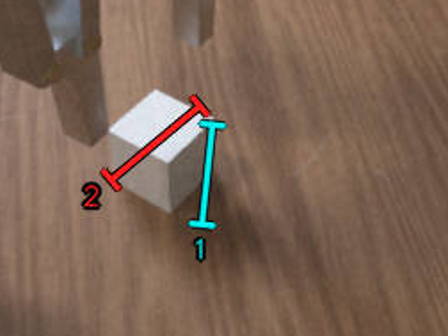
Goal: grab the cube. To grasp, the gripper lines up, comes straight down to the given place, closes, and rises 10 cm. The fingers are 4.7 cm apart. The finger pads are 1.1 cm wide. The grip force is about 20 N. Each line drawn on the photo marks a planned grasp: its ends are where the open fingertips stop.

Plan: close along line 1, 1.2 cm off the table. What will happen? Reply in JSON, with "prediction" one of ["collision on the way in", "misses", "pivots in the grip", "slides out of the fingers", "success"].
{"prediction": "slides out of the fingers"}
